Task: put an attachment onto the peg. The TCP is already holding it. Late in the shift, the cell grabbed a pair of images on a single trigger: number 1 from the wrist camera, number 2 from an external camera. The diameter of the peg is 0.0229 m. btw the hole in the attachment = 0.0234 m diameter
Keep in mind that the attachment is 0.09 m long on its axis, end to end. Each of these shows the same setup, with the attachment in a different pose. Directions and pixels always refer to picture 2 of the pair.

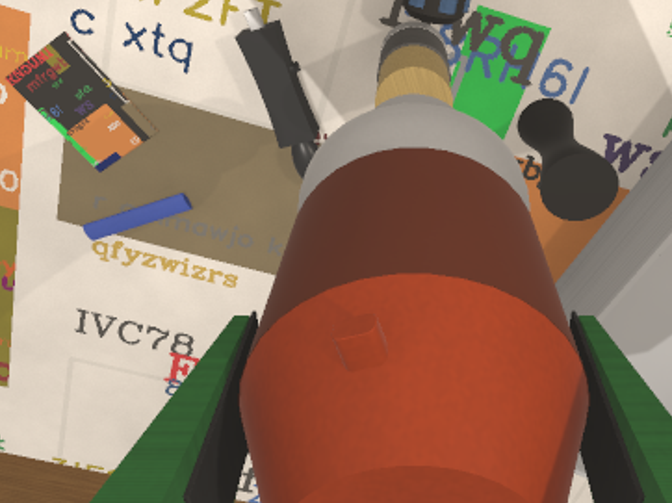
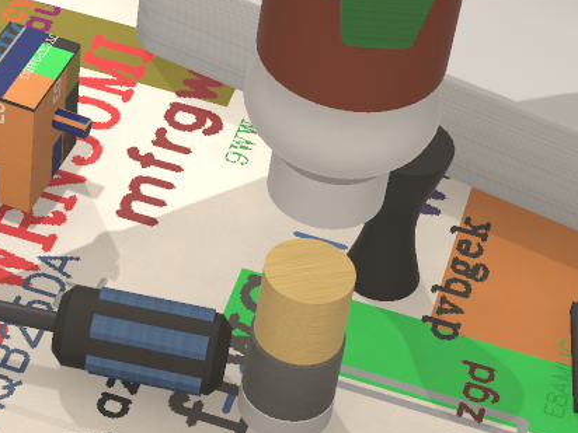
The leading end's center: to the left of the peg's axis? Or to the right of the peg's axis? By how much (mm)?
0 mm

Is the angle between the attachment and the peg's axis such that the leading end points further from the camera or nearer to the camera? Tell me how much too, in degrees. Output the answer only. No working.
0°

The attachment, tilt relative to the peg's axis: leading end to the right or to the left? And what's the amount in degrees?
0°

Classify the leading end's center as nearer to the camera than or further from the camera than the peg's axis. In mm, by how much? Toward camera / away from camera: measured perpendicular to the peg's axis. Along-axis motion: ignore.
0 mm
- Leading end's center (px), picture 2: (325, 189)

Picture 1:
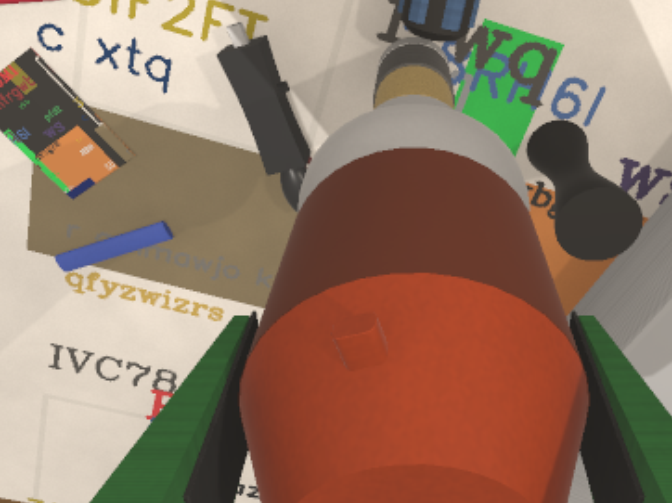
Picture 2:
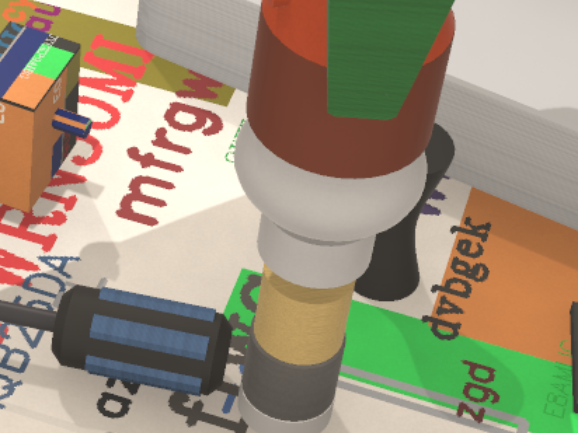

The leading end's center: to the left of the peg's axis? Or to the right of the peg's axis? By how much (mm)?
0 mm

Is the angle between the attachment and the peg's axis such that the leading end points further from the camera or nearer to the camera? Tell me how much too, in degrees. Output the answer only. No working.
0°

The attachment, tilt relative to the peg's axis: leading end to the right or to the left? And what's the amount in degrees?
0°

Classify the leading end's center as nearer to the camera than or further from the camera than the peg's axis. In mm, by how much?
0 mm
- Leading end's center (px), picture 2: (313, 248)

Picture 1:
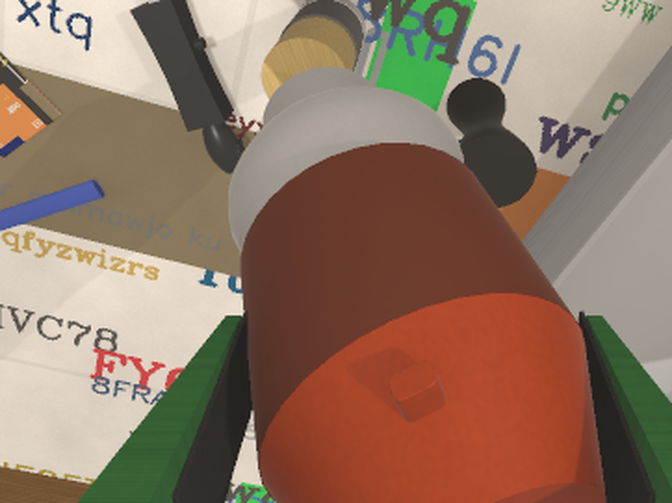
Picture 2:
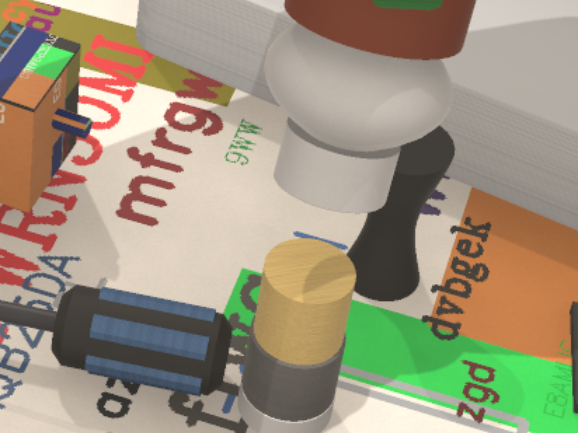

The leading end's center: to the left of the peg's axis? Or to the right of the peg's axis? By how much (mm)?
1 mm right

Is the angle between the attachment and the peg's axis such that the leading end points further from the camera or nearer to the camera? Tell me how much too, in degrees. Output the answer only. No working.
20° nearer

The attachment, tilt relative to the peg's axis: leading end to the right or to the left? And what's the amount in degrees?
4° left

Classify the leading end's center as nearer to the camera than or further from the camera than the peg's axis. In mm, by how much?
9 mm further
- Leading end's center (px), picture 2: (329, 187)
